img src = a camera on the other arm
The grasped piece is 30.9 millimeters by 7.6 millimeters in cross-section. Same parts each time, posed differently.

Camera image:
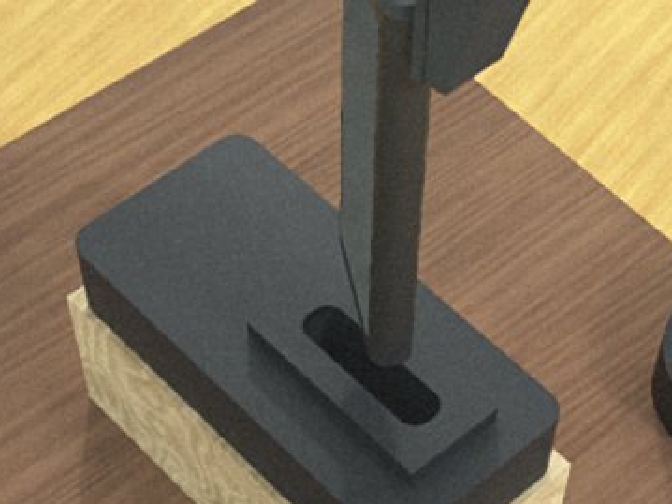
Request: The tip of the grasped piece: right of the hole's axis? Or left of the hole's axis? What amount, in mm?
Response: 0.4 mm right
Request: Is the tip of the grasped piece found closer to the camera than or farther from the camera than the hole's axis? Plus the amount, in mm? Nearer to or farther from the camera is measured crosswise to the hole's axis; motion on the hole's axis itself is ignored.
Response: 6.2 mm farther
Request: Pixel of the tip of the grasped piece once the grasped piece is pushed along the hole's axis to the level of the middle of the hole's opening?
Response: x=373, y=336

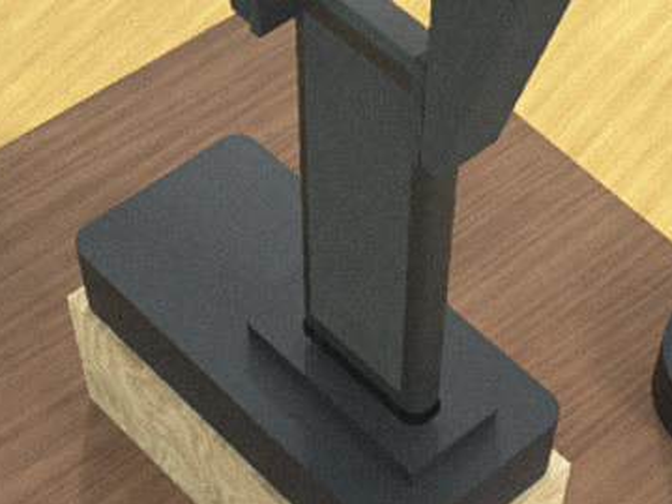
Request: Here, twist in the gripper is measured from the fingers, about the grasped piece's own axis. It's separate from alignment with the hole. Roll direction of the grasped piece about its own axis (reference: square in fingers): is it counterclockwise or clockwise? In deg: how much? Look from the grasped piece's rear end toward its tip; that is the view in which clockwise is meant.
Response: 0°
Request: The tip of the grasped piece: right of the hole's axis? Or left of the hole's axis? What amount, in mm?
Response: 0.0 mm
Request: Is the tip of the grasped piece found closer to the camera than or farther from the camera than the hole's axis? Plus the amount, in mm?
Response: 0.0 mm
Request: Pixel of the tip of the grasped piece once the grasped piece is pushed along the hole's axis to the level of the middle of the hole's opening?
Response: x=370, y=364

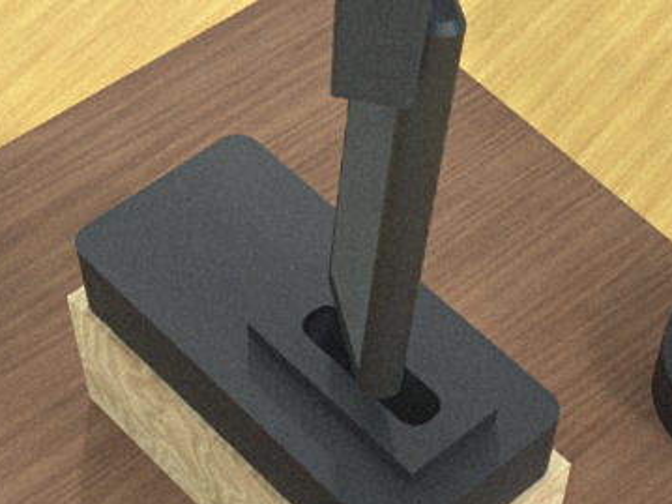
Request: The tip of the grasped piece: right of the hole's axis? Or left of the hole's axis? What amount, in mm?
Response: 1.5 mm left
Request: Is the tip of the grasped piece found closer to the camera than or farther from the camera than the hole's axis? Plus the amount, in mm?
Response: 2.4 mm farther
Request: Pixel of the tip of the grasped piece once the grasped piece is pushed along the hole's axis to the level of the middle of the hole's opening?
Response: x=362, y=353

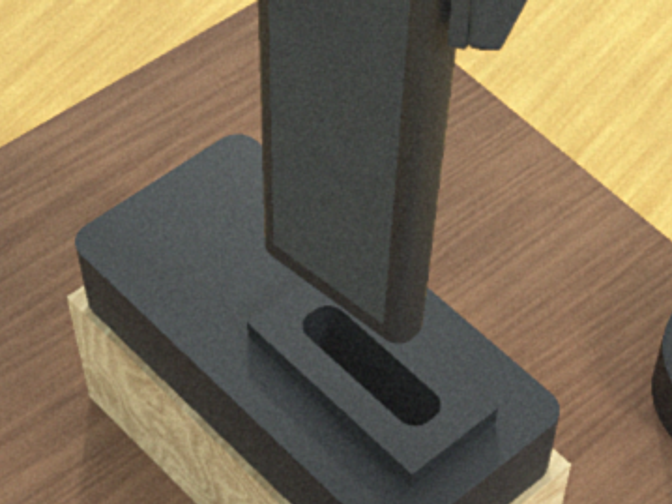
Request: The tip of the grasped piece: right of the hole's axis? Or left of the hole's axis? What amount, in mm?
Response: 5.0 mm left
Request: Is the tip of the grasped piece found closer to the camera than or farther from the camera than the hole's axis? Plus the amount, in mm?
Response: 4.5 mm closer
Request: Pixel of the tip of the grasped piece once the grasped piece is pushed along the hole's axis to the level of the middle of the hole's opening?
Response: x=342, y=384

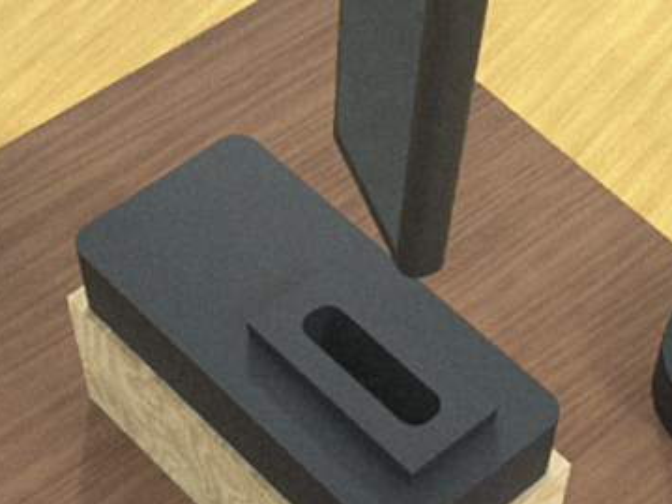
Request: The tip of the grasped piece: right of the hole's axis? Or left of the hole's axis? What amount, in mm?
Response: 1.9 mm right
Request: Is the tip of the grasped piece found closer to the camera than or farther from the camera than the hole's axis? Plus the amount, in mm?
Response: 2.1 mm closer
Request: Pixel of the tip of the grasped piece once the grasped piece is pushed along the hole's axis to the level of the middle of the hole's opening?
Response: x=380, y=374

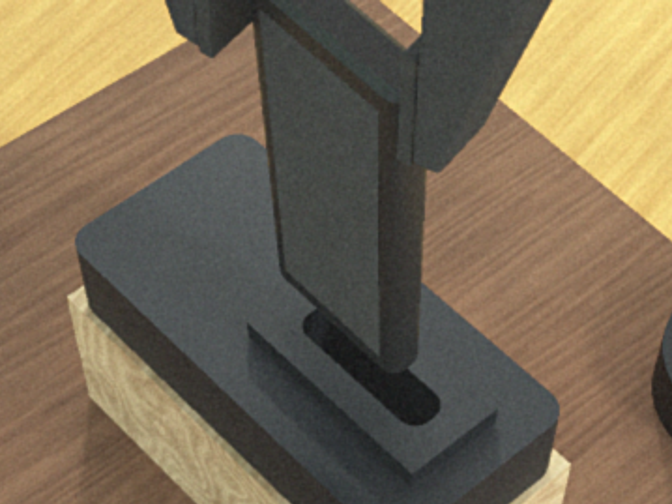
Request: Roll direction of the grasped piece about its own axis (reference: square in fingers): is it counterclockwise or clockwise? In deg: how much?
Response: 11° clockwise
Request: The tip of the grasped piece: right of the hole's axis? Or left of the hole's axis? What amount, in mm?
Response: 4.1 mm left
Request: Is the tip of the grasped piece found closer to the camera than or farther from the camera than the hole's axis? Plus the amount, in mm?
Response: 4.2 mm farther
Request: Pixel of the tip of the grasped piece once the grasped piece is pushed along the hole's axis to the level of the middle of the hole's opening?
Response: x=348, y=345

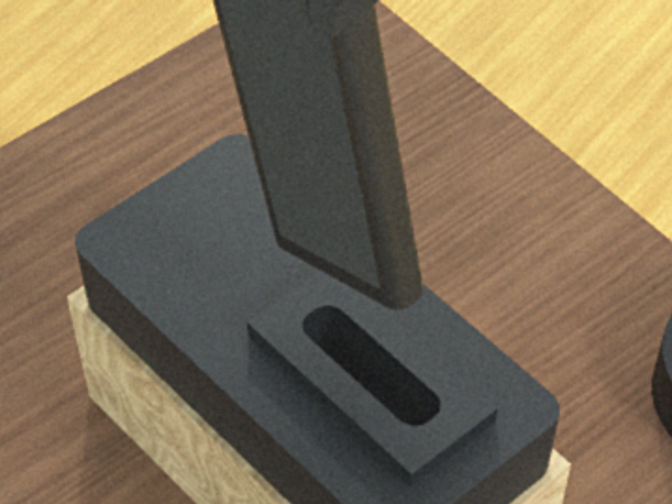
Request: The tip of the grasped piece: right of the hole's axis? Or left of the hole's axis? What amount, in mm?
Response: 4.0 mm left
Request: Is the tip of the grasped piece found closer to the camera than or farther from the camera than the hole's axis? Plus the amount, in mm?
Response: 4.6 mm farther
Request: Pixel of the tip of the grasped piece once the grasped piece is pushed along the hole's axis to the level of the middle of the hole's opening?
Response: x=348, y=343

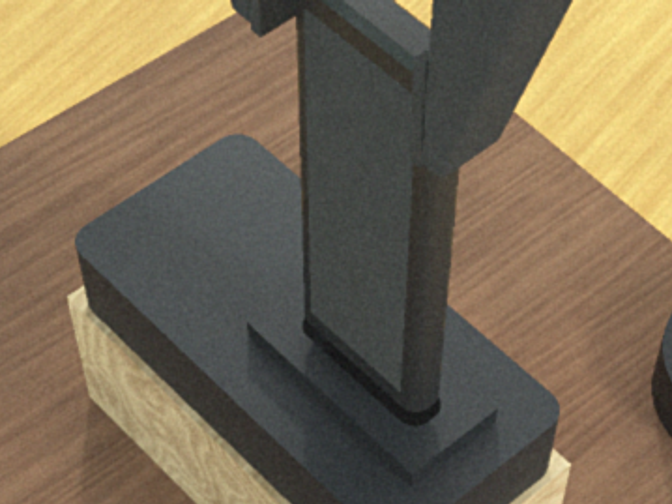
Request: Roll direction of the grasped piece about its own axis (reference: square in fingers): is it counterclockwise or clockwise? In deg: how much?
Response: 0°
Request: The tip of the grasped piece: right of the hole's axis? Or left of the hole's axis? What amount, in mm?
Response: 0.0 mm
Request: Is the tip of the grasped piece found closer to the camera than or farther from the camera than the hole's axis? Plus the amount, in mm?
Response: 0.0 mm
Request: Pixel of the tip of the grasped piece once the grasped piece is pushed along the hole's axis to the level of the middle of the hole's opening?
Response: x=370, y=364
